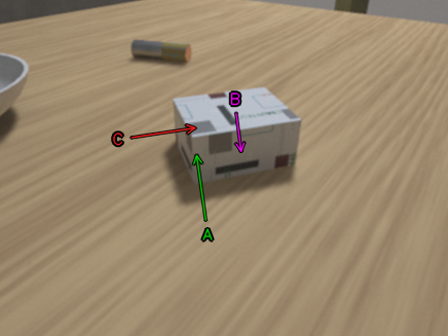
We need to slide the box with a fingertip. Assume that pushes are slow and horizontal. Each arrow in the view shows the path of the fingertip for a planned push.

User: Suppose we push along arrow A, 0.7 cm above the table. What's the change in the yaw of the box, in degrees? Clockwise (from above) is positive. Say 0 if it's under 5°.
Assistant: 24

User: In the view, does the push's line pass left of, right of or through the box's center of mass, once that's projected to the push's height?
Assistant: Left of it

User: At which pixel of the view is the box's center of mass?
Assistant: (232, 130)

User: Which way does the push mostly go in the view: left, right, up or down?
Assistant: up

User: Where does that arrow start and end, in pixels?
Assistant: From (205, 220) to (196, 155)
